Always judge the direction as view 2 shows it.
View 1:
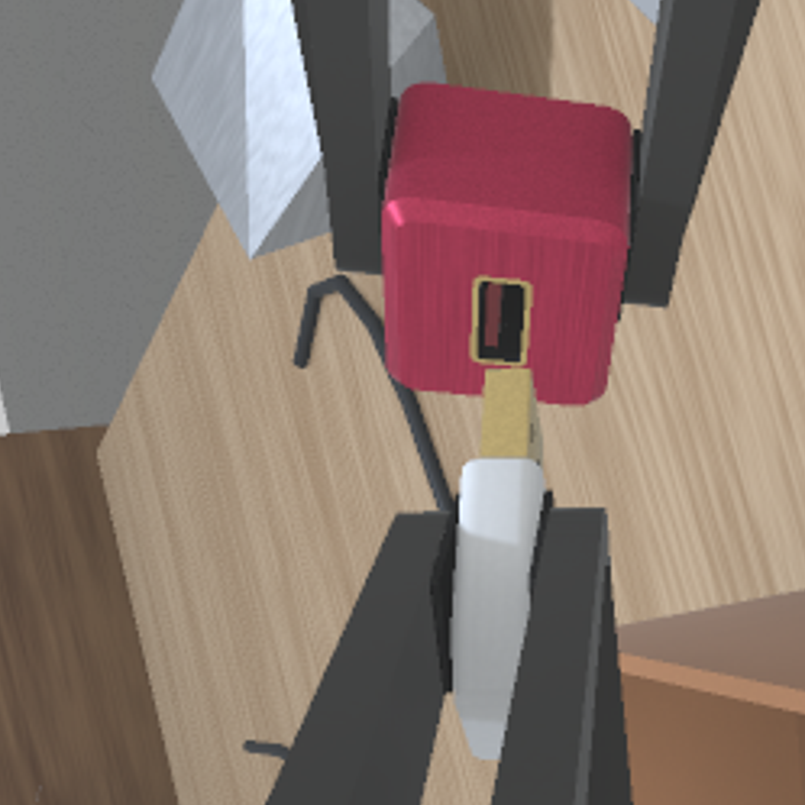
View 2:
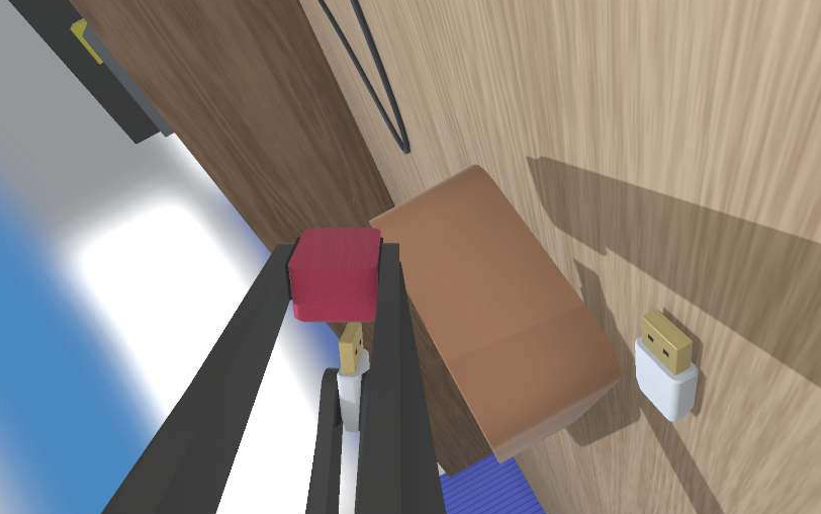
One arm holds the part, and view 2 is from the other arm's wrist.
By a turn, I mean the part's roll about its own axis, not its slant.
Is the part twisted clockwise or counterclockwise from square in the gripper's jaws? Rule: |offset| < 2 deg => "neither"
neither
